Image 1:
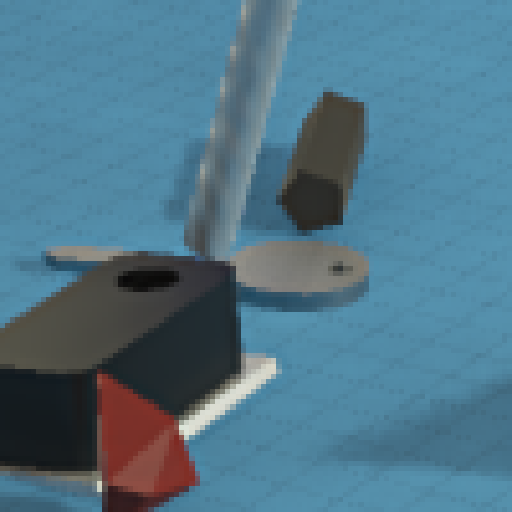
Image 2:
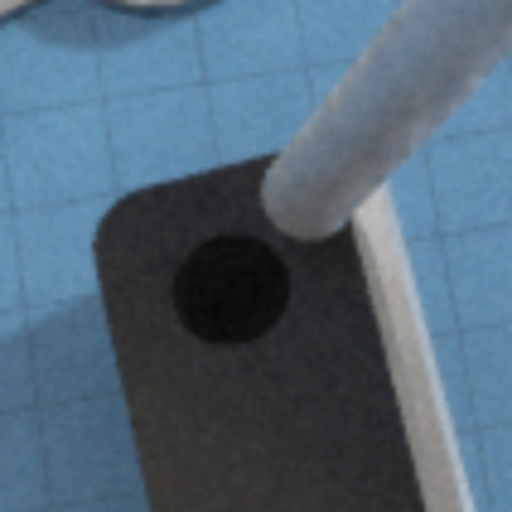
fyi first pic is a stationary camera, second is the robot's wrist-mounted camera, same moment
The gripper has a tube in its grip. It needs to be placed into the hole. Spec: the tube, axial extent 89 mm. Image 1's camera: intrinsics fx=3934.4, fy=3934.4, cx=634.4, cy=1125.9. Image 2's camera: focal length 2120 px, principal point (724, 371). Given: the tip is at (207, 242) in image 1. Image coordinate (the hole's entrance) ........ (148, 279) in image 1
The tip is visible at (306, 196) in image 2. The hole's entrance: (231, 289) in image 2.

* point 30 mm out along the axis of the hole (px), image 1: (126, 79)
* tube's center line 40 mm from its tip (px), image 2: (466, 16)
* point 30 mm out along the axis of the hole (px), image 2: (133, 161)
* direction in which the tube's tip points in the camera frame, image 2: [-0.43, 0.22, 0.88]
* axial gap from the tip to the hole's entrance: 5 mm
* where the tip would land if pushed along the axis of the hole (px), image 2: (318, 217)
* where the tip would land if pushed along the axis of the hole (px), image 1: (210, 276)

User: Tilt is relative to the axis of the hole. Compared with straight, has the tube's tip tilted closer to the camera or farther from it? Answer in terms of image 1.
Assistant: Farther from the camera.

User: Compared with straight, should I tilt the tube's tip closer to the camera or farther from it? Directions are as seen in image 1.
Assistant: Closer to the camera.

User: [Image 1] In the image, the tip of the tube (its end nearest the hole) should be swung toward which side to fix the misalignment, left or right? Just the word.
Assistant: right
